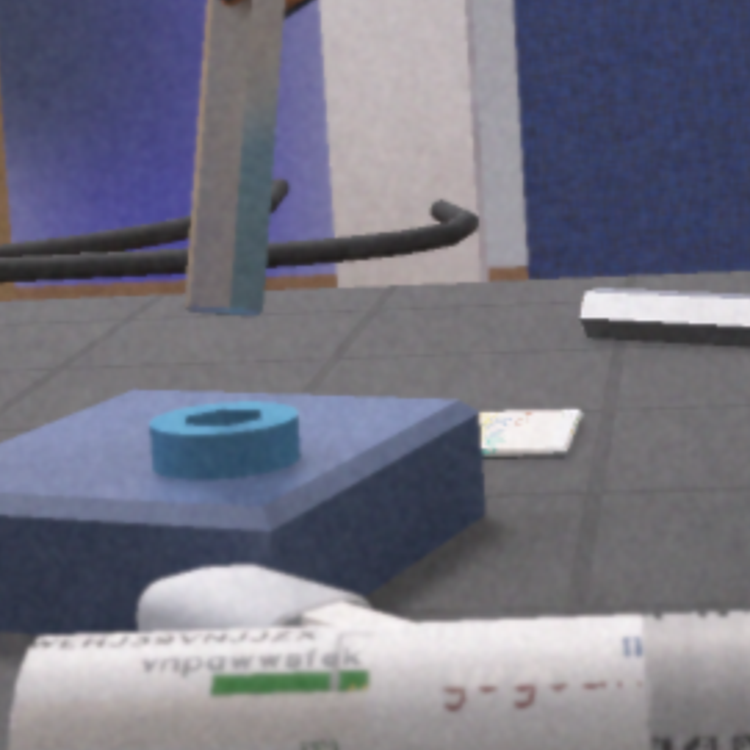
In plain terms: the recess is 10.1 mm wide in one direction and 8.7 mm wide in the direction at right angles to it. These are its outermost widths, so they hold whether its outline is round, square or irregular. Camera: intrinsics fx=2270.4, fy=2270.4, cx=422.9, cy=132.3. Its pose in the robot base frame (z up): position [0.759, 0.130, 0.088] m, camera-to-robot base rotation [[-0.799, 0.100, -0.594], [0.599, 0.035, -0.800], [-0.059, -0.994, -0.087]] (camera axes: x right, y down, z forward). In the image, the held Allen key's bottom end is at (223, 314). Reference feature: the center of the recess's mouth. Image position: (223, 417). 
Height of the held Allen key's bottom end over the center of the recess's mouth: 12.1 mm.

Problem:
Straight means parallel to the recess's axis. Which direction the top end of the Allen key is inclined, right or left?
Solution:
It is inclined to the right.
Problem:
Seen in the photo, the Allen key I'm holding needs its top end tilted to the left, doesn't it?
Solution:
Yes
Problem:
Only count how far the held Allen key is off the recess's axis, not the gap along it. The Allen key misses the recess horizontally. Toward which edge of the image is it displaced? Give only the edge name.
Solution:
right
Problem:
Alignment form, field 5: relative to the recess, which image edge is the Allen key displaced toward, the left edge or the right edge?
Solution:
Right edge
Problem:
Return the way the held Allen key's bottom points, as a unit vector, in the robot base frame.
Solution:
[0.22, 0.09, -0.97]
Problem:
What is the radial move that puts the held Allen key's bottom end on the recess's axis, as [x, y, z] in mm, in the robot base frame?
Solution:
[0.4, -0.8, 0.0]
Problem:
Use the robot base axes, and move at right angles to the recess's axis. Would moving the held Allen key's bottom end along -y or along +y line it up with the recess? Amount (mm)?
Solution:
0.8 mm -y
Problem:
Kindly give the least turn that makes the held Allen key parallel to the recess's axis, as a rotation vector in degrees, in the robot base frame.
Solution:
[-5, 13, 0]
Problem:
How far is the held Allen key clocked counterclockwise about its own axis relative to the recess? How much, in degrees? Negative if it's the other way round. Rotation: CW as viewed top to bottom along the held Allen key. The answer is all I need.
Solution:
7
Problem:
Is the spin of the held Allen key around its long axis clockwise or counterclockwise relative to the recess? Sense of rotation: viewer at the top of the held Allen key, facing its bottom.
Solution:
counterclockwise
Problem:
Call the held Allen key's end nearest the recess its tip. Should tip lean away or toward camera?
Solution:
away
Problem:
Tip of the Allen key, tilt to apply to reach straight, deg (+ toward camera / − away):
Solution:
-11°
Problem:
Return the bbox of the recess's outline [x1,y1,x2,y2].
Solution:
[185, 408, 262, 426]
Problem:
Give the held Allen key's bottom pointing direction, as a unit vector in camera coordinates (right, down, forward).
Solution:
[-0.06, 0.99, -0.12]
